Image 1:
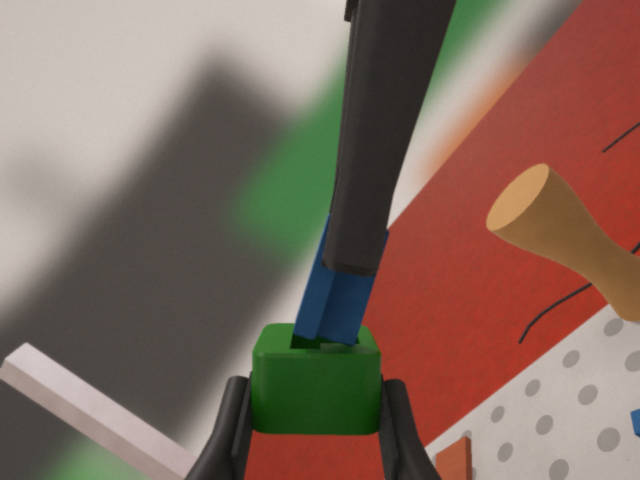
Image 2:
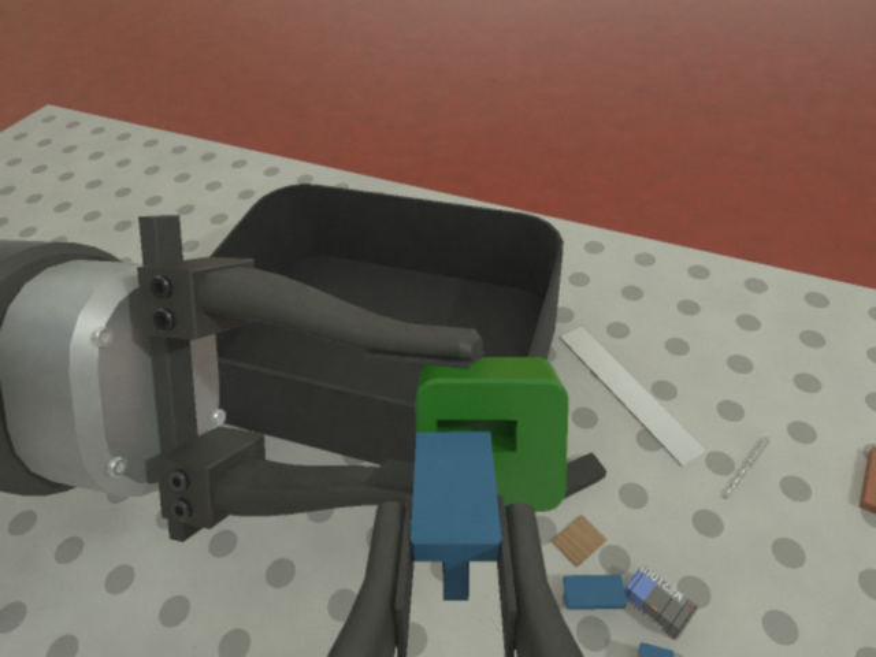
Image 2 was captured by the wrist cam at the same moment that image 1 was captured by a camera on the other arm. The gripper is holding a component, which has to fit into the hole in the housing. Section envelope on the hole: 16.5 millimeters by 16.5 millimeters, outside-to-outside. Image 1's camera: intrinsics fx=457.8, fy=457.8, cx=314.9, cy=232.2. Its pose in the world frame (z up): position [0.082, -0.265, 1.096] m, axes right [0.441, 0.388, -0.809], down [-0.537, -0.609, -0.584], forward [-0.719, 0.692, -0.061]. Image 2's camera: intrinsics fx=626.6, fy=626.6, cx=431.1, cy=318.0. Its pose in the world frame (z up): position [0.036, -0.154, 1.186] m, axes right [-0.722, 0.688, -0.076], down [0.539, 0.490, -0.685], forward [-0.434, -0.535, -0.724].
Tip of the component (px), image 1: x=323, y=336
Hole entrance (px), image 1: x=325, y=339
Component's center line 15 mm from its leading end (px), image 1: x=342, y=274
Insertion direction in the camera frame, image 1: [-0.01, 1.00, 0.02]
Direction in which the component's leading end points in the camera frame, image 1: [-0.30, 0.96, 0.01]
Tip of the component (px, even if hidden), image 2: x=453, y=458
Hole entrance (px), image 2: x=476, y=457
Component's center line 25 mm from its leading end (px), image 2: x=455, y=558
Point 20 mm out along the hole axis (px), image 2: x=480, y=505
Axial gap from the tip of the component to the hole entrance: 2 mm
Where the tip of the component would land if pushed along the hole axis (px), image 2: x=453, y=454
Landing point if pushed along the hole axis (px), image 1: x=323, y=345
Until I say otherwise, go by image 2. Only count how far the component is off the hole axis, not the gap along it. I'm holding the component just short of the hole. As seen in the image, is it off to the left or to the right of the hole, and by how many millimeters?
To the left, 5 mm
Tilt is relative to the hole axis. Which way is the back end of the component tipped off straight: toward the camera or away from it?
The back end is tipped away from the camera.
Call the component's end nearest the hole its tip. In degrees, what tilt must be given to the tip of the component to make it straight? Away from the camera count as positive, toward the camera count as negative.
+16°
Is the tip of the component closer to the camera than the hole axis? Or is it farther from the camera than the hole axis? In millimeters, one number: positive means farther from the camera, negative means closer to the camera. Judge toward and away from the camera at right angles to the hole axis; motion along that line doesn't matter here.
-1
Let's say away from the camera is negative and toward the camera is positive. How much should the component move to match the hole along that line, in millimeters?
-1 mm
